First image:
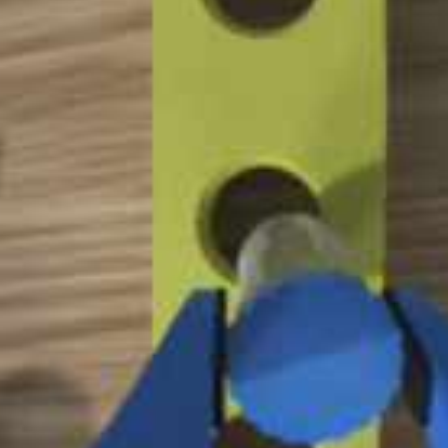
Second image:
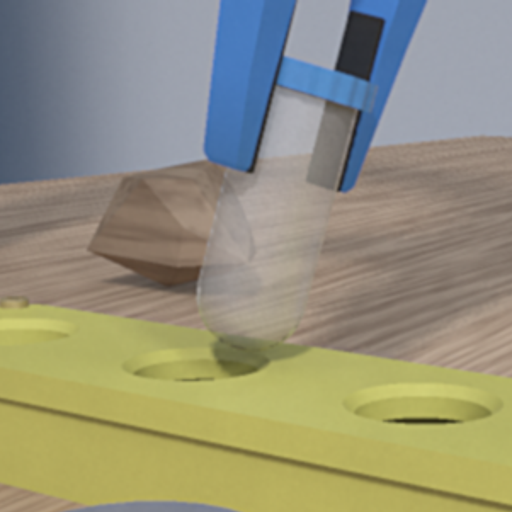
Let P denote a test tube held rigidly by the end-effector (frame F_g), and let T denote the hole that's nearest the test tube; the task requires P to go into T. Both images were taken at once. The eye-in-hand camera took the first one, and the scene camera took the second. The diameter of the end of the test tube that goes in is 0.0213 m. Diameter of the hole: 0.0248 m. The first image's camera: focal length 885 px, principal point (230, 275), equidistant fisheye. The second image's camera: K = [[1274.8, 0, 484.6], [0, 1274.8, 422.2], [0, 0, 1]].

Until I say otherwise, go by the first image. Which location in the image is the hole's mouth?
(262, 224)

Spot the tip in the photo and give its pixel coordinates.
(290, 253)

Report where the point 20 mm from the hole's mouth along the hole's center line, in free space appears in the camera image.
(245, 231)

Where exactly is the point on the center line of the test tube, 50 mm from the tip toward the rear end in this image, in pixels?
(311, 347)

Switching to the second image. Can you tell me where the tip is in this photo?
(239, 348)

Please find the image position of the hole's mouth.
(196, 363)

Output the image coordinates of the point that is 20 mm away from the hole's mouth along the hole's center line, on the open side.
(192, 262)

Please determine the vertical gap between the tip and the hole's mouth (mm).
2.7 mm

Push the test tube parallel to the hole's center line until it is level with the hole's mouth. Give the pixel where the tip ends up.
(239, 361)

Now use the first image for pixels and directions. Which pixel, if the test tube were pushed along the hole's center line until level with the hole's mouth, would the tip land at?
(291, 251)

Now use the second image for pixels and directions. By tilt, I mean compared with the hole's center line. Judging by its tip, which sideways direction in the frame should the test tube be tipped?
Right

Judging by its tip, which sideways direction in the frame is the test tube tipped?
Left

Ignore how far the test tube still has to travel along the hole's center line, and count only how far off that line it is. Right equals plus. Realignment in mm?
-8.4 mm

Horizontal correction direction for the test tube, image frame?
left

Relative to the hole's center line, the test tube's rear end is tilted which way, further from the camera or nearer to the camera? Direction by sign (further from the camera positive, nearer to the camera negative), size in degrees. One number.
1

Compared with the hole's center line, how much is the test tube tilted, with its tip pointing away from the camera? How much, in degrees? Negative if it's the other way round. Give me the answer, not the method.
-1
